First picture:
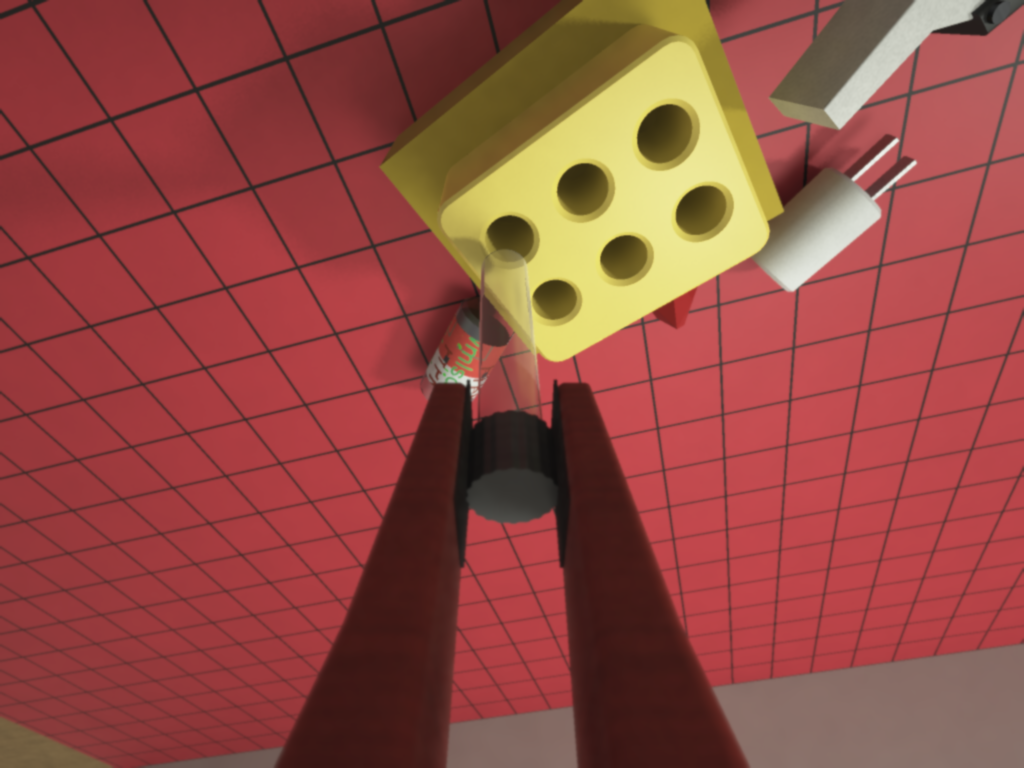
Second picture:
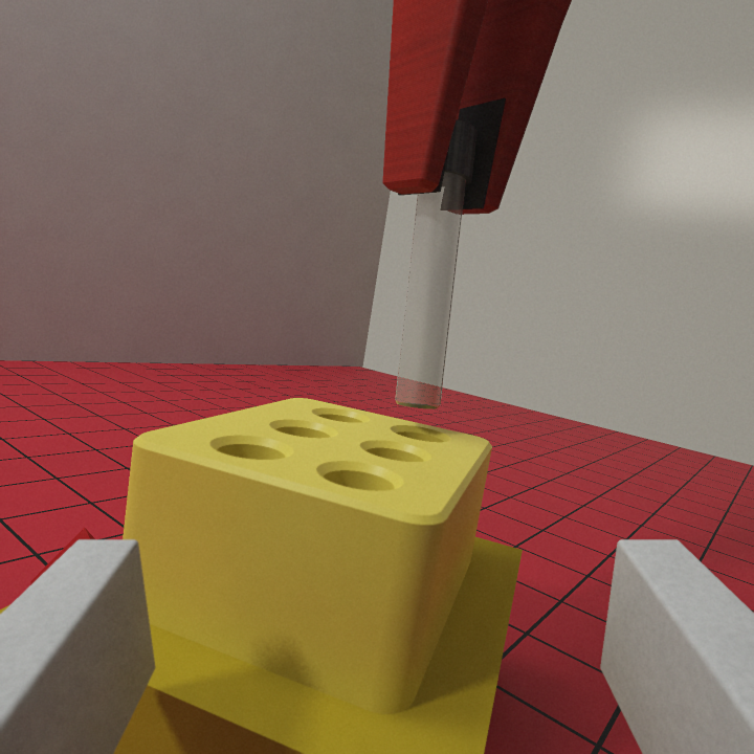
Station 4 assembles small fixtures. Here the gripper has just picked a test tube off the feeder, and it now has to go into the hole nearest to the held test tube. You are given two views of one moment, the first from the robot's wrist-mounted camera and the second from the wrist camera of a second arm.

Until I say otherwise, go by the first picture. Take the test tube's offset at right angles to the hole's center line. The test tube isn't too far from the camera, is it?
Yes, it is.

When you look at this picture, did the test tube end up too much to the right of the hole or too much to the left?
left

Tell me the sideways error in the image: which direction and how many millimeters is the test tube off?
Left, 2 mm

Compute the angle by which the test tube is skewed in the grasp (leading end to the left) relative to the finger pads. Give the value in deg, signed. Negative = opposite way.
+2

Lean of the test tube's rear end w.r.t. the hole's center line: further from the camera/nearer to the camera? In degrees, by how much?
further, 5°
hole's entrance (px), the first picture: (509, 241)
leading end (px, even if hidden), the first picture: (504, 268)
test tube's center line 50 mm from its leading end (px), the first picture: (509, 394)
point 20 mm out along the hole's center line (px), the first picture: (511, 273)
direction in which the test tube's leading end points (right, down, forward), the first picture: [-0.03, -0.67, 0.74]
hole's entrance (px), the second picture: (420, 433)
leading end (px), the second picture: (417, 405)
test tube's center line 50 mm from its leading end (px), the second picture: (437, 224)
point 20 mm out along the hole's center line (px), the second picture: (433, 360)
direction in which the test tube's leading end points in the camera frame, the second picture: [-0.11, 0.99, 0.06]
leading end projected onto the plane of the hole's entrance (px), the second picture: (413, 428)
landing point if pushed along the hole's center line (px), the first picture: (503, 258)
